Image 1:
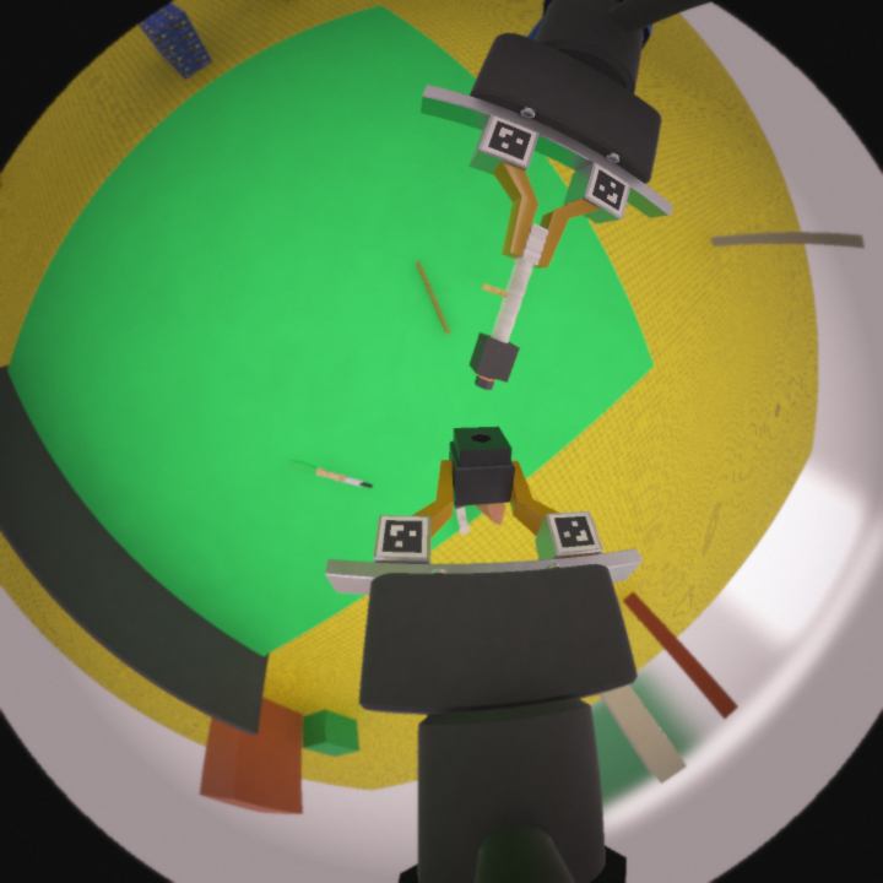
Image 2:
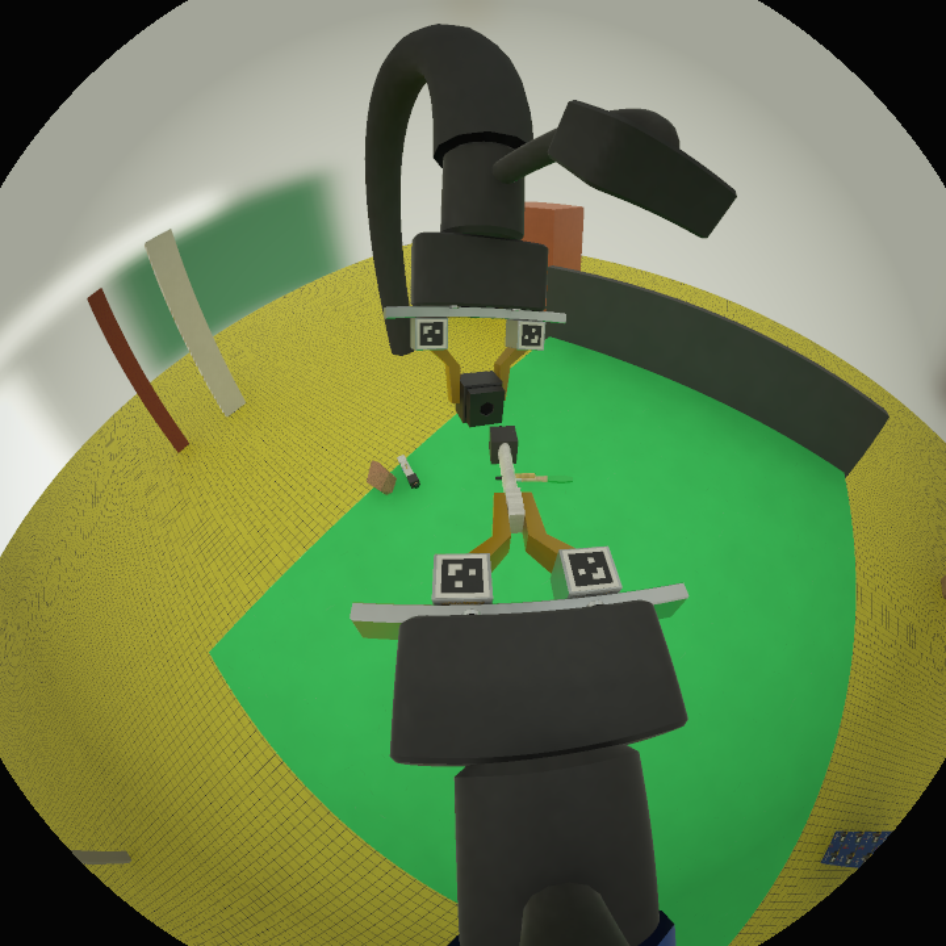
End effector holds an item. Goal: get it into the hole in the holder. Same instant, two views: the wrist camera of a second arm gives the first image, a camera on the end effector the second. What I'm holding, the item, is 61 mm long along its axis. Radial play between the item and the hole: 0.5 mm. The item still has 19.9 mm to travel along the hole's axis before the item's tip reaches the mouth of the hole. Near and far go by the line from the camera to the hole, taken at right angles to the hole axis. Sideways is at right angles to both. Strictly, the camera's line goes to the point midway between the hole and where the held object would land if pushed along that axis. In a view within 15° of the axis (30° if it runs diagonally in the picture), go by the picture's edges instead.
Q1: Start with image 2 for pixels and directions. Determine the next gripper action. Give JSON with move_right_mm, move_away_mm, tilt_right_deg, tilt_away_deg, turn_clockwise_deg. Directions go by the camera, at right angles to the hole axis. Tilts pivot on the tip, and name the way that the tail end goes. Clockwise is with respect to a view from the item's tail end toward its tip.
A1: {"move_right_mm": 0.8, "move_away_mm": -1.1, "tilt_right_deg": 13, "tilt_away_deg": 10, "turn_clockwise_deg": 2}
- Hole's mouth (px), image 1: [481, 437]
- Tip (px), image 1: [482, 386]
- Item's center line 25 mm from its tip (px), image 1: [505, 321]
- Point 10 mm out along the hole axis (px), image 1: [482, 413]
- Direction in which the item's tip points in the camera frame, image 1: [-0.28, 0.87, 0.41]
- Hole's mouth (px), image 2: [487, 409]
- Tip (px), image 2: [500, 431]
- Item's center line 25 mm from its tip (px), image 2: [505, 462]
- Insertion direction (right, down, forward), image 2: [-0.31, -0.63, 0.71]
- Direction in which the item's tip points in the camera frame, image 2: [-0.03, -0.64, 0.77]
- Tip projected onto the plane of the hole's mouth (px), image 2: [486, 411]
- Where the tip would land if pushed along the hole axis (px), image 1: [480, 436]
